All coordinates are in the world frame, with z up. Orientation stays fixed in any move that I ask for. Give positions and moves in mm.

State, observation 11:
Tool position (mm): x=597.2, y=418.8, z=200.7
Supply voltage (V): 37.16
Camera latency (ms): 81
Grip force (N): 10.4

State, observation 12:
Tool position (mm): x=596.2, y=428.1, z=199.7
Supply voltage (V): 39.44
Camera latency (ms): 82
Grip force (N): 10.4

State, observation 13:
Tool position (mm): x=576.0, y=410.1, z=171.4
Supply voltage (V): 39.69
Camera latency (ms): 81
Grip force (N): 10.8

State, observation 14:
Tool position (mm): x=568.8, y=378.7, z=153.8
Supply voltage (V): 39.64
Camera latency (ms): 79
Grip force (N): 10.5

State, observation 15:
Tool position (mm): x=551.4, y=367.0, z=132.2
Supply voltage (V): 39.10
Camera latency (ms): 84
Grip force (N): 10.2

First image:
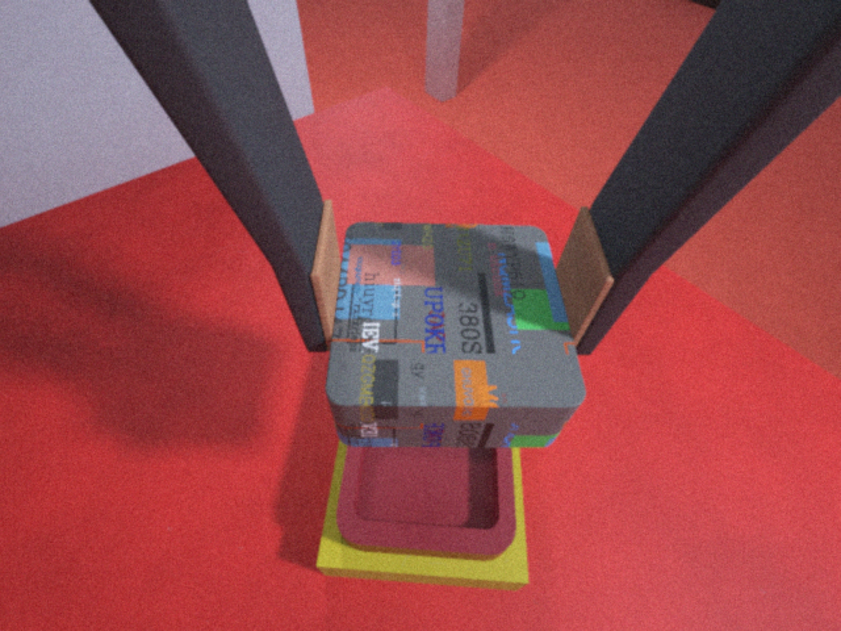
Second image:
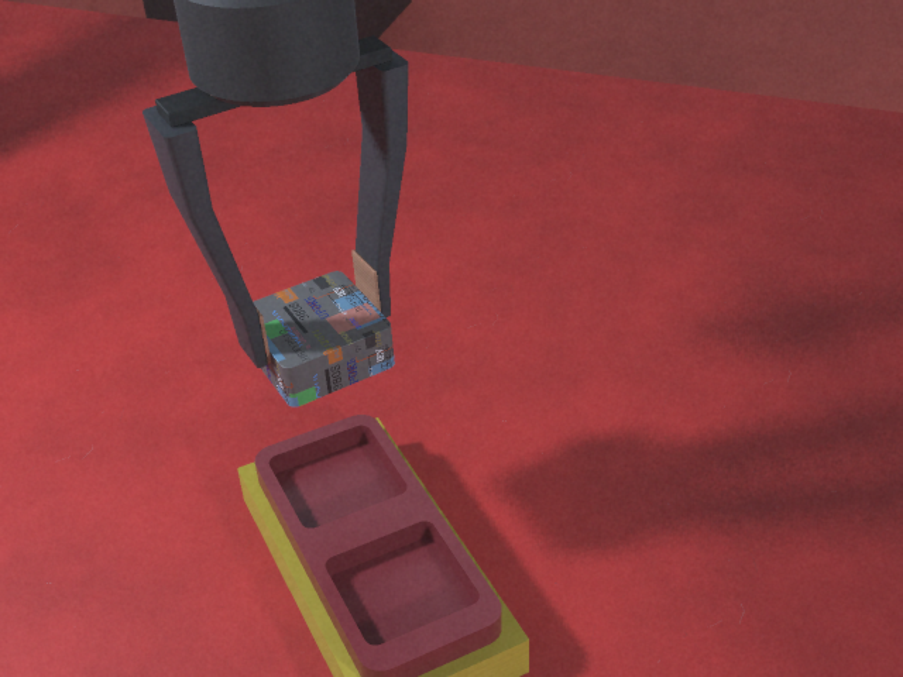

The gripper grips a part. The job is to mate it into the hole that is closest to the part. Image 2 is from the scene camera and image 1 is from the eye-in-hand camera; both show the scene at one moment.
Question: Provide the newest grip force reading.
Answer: 10.2 N
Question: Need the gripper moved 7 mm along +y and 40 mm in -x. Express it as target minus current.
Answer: x=-40.0, y=7.0, z=0.0
